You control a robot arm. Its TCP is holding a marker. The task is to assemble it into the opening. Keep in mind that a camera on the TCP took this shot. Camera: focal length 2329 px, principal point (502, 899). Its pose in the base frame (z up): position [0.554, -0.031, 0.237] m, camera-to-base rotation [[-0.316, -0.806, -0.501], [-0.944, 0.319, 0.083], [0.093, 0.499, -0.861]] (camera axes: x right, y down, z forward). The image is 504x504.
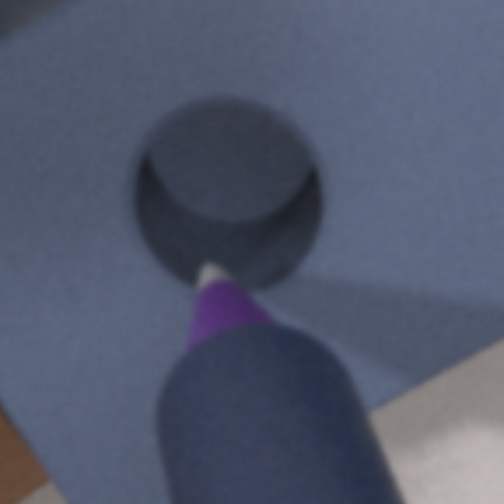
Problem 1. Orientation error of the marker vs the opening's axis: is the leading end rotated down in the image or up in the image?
Up
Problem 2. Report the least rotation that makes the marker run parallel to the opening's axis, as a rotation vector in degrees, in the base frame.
[-5, 4, 0]
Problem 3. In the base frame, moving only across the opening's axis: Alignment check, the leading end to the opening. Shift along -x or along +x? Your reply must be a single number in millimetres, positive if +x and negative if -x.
3.7
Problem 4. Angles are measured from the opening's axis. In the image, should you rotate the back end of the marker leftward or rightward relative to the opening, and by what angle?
Leftward, 6°
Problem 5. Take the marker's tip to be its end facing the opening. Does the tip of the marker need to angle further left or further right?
Further right
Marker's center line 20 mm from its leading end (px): (241, 366)
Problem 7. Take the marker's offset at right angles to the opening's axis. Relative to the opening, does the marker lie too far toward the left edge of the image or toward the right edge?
It lies too far toward the left edge.
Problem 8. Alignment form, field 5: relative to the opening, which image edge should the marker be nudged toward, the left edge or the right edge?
Right edge
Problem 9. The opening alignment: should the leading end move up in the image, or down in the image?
Up
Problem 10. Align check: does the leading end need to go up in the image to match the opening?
Yes
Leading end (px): (211, 272)
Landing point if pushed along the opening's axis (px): (211, 266)
